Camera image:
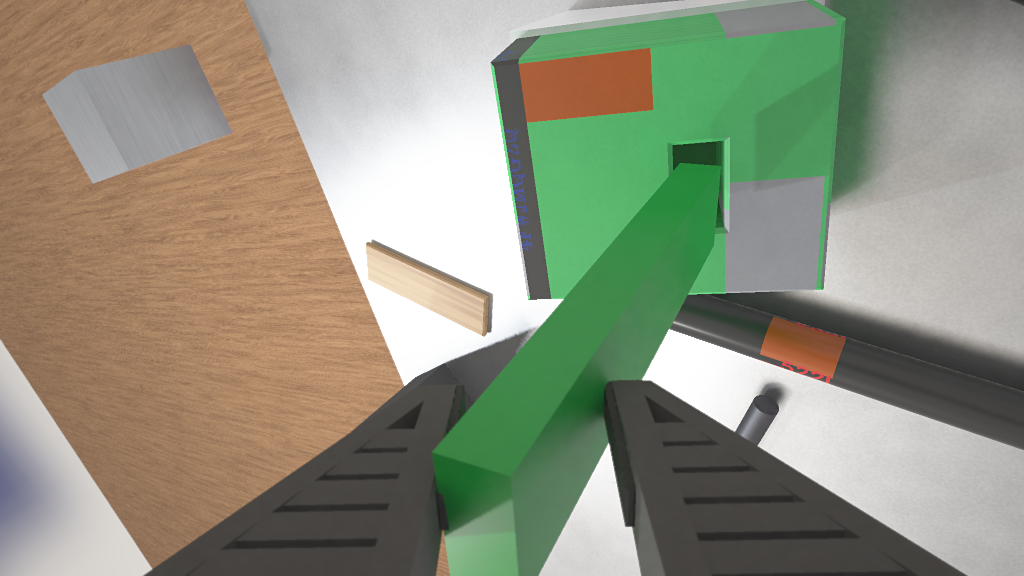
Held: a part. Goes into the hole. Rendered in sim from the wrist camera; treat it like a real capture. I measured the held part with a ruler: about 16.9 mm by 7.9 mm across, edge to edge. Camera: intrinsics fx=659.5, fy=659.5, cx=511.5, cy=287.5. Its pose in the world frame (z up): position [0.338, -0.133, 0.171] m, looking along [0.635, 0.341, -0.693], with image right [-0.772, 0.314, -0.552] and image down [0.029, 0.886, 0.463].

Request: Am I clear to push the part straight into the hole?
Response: Not yet. Tilt the part's rear end 15 degrees right and 5 degrees to the far side, pivoting on its tip. Roll it 5 degrees counterclockwise, as seen from its rear end. Shift the part 1.0 mm to the near side. Then push it straight in.

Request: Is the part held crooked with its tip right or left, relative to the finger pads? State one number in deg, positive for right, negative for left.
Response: 25

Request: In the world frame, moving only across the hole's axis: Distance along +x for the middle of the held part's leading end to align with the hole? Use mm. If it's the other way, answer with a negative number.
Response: -0.8

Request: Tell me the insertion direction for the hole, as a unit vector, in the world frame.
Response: [0.38, -0.08, -0.92]

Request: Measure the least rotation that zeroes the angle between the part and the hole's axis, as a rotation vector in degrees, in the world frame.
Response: [-6, -14, -1]

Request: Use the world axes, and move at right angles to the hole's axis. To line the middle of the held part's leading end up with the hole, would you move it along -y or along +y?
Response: -y
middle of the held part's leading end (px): [697, 204]
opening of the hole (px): [699, 188]
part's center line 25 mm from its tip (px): [665, 252]
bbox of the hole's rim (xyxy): [672, 142, 724, 232]
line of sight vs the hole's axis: 21 degrees
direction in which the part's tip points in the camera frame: [0.44, -0.43, 0.79]
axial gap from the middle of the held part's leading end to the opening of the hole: 6.2 mm
